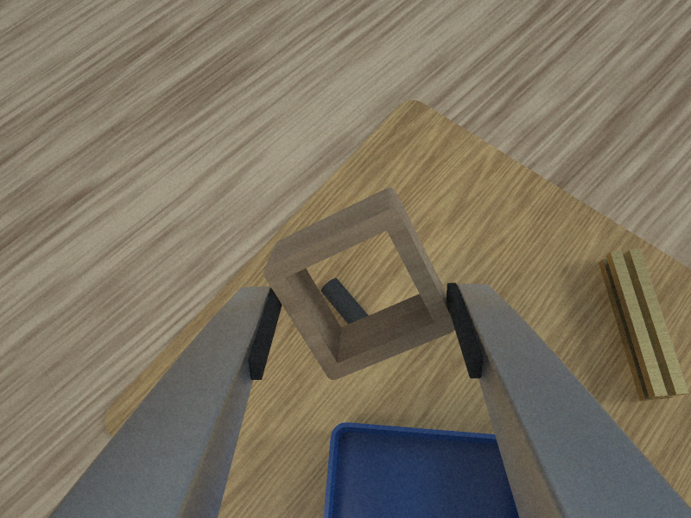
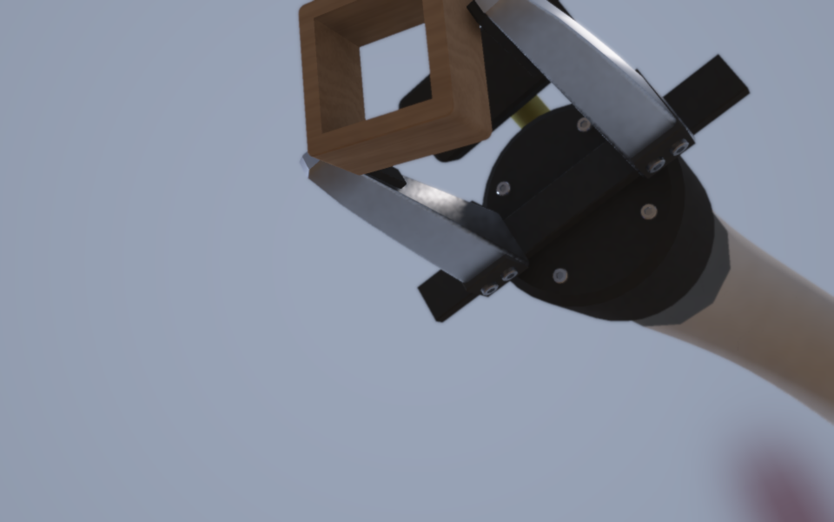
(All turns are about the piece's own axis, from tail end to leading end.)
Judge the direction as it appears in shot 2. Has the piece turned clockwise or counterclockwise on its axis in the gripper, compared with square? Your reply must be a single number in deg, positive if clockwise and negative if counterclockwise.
26
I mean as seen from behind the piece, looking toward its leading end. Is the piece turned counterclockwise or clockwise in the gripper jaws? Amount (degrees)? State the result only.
Counterclockwise, 26°
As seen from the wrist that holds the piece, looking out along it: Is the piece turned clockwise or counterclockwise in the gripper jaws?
Counterclockwise
